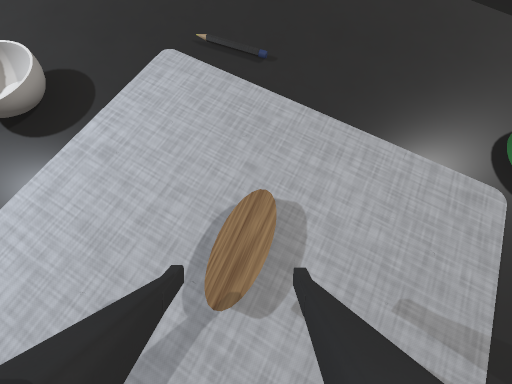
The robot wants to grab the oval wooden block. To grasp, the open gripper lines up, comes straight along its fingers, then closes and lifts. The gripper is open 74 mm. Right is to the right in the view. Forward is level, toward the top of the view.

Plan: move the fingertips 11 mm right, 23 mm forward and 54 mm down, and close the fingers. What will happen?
A finger hits the oval wooden block on the way in.

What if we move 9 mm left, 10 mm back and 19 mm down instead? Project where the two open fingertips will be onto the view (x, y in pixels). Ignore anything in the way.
(179, 286) and (276, 287)

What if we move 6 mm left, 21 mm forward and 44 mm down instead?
(197, 245) and (275, 247)

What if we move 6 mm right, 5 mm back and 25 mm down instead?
(201, 277) and (294, 278)
